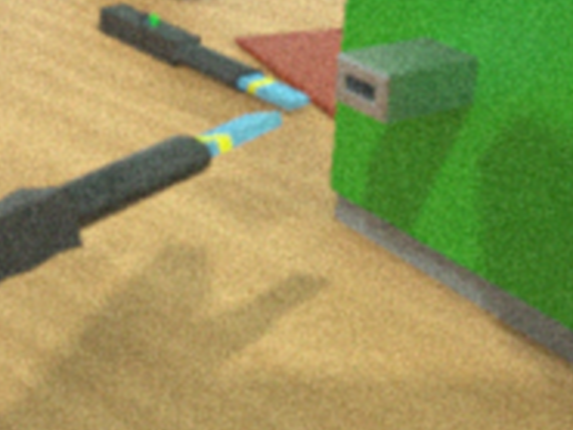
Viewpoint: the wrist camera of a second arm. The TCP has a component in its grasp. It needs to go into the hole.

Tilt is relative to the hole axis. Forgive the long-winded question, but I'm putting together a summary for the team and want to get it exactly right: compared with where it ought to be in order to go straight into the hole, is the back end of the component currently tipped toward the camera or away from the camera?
Toward
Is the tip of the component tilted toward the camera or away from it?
away
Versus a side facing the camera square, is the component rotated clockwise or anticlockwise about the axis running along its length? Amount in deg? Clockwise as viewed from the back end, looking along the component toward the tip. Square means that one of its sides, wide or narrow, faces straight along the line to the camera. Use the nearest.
Hard to tell from this view: somewhere between 36° clockwise and 7° clockwise. I'd look again from closer, or from another side.
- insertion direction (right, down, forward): [0.84, -0.15, 0.52]
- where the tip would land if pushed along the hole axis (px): (375, 95)
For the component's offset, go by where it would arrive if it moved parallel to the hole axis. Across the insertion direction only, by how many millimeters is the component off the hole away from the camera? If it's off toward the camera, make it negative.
-3 mm
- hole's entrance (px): (359, 88)
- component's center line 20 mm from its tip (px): (158, 167)
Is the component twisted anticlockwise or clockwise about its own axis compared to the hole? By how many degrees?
Can't tell exactly from this view: probably between 1° anticlockwise and 29° anticlockwise. I'd look again from closer, or from another side.
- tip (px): (265, 119)
